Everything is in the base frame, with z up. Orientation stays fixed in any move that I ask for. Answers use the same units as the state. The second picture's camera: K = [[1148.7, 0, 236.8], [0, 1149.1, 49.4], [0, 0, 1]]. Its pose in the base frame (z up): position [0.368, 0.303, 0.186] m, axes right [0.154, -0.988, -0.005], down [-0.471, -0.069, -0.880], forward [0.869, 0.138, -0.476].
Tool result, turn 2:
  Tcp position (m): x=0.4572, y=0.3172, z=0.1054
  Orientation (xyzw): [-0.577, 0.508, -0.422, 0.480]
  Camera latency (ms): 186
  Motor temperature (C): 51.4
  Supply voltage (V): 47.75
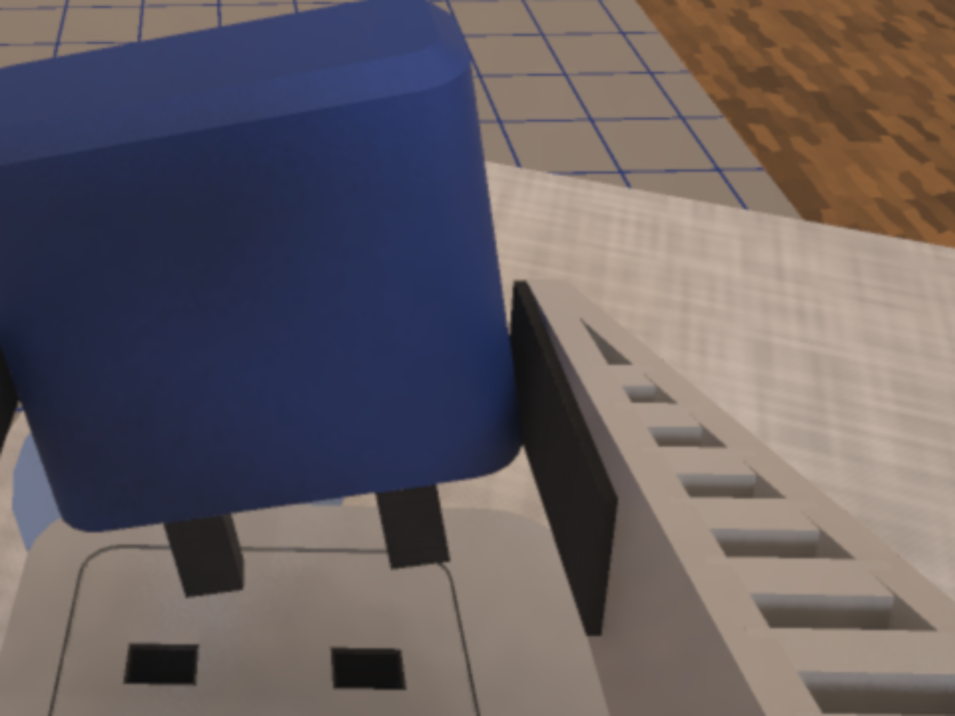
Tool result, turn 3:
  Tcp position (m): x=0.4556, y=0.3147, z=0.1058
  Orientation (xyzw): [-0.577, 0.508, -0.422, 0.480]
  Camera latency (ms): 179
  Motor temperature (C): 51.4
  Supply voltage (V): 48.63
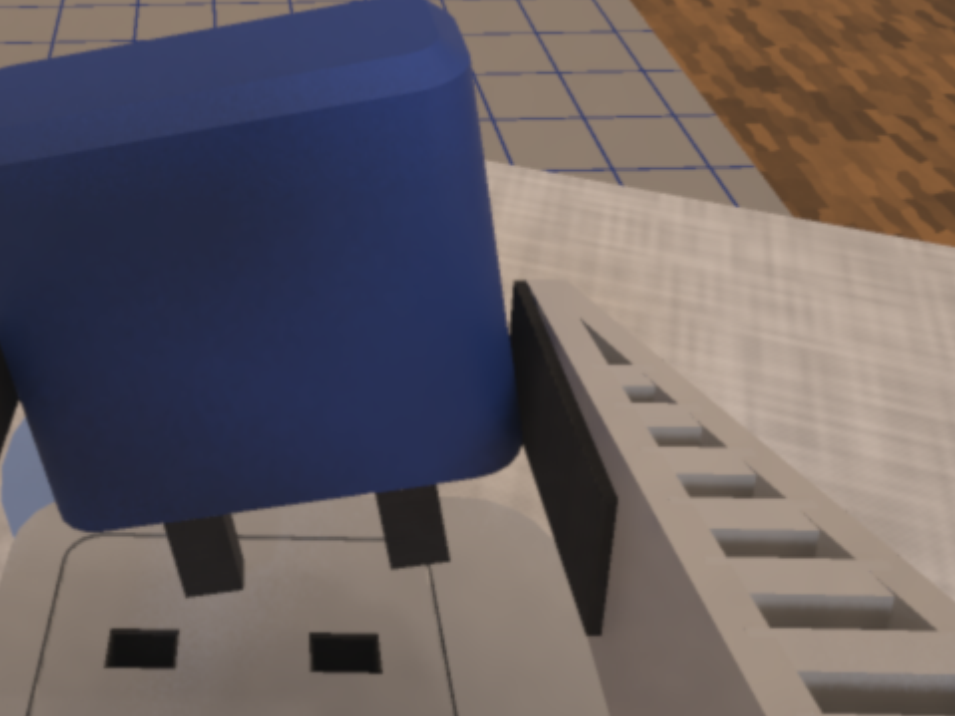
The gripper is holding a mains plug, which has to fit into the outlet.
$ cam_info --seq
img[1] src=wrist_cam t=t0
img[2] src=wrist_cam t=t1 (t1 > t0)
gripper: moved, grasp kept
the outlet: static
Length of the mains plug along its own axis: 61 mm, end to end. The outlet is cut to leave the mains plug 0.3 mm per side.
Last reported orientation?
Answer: [-0.577, 0.508, -0.422, 0.480]
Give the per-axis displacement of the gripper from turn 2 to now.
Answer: x=-0.0016, y=-0.0025, z=0.0004
